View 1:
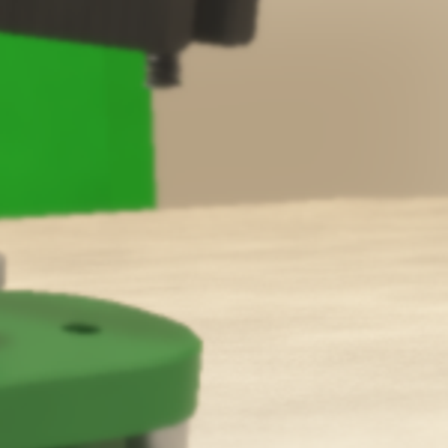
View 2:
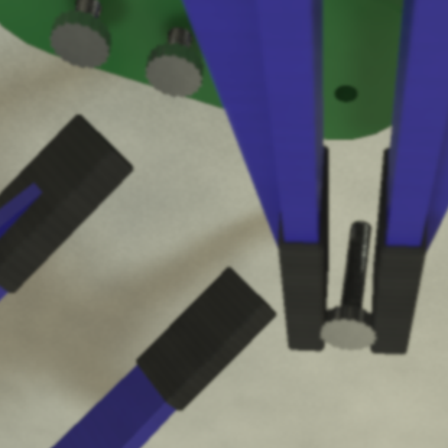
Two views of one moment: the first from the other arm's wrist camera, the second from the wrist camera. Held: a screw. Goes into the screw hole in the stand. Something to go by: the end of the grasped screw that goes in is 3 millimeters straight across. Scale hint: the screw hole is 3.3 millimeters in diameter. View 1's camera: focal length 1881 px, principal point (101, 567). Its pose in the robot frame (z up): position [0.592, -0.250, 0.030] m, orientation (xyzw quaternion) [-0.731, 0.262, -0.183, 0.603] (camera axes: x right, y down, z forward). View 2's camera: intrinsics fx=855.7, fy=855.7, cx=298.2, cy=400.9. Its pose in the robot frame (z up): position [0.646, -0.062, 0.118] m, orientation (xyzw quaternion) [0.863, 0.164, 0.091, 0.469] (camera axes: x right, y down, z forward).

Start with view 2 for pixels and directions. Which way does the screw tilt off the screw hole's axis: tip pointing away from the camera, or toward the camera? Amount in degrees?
4 degrees away
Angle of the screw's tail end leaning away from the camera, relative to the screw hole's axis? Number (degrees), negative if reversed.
-4
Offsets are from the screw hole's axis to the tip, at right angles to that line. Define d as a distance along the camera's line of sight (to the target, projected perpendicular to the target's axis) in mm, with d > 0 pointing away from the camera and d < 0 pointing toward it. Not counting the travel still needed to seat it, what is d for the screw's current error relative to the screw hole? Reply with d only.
4
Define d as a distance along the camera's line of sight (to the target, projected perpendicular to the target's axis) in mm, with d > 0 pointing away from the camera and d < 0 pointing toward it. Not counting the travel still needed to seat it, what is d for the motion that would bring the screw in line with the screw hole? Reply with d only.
-4
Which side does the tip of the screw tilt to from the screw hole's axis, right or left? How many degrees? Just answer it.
4 degrees right
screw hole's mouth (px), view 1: (81, 329)
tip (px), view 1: (163, 86)
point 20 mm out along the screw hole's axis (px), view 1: (95, 67)
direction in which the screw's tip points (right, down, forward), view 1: [0.04, 0.93, 0.36]
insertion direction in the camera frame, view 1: [-0.06, 0.94, 0.34]
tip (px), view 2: (361, 226)
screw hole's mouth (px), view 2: (345, 93)
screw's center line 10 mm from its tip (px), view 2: (353, 287)
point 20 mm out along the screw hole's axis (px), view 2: (339, 213)
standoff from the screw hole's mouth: 19 mm
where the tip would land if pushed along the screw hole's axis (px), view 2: (365, 116)
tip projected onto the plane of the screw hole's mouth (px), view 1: (147, 331)
